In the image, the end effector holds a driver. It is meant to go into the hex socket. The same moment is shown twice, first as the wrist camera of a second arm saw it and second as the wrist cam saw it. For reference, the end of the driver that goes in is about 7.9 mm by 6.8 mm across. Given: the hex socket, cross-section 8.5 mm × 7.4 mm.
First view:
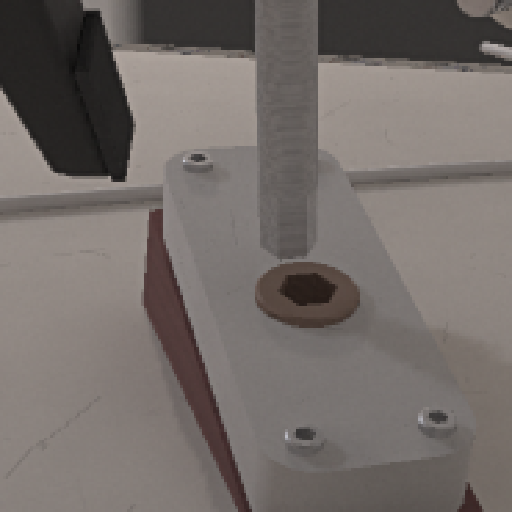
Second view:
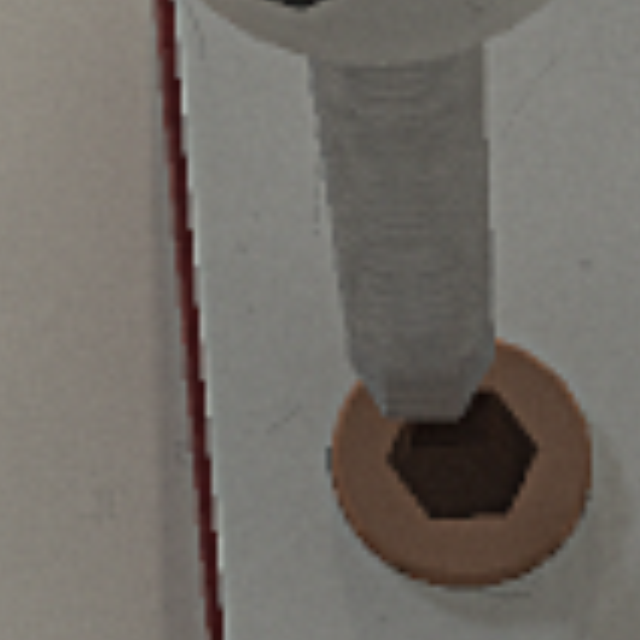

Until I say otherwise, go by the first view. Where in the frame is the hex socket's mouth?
(307, 288)

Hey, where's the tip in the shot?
(288, 246)

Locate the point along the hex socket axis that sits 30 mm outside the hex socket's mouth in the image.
(324, 97)

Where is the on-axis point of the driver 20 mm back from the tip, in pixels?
(287, 121)

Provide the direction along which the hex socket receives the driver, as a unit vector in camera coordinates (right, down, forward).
[-0.13, 0.84, 0.53]

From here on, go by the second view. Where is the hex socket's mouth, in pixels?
(462, 453)

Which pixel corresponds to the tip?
(422, 362)

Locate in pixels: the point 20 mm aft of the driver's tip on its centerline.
(410, 229)

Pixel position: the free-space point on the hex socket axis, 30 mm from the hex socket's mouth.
(498, 250)

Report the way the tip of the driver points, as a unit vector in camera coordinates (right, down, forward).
[0.08, 0.43, 0.90]

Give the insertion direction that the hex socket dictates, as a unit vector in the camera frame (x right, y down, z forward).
[0.00, 0.45, 0.89]

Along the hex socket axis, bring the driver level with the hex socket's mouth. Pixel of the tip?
(417, 392)

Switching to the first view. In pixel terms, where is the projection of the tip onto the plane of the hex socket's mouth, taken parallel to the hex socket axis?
(286, 275)

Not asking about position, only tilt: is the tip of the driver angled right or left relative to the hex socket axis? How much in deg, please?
Right, 4.1°

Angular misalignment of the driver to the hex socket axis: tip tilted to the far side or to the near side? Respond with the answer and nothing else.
Far side

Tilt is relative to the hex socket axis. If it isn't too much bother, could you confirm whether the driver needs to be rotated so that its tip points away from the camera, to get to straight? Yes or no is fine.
No

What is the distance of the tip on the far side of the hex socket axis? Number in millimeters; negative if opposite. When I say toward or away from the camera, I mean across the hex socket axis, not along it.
3

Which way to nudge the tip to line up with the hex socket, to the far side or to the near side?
Near side

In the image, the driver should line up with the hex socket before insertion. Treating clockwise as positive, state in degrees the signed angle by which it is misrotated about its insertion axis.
+4.3°

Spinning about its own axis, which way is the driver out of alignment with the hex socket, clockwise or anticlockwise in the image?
It's out clockwise.

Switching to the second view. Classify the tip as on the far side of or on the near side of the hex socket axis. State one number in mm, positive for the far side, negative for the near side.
3

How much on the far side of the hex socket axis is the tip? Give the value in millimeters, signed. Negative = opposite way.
3
